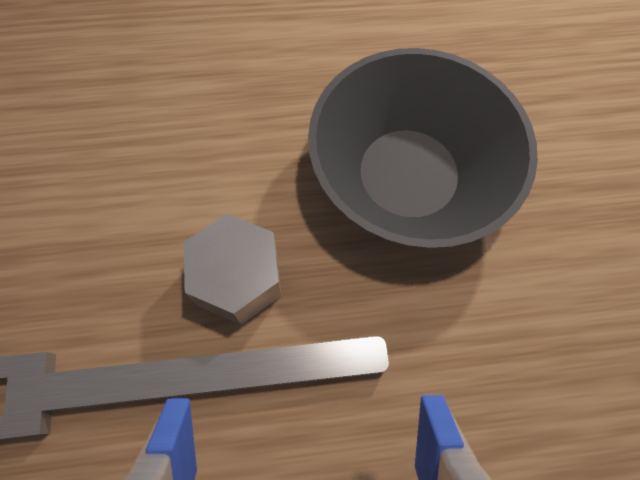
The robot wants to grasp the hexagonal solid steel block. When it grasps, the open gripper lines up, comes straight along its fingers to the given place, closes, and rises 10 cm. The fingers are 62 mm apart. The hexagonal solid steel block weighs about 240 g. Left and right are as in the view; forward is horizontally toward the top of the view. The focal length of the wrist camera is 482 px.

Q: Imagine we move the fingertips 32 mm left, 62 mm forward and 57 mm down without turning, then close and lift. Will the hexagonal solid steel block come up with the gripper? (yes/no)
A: yes
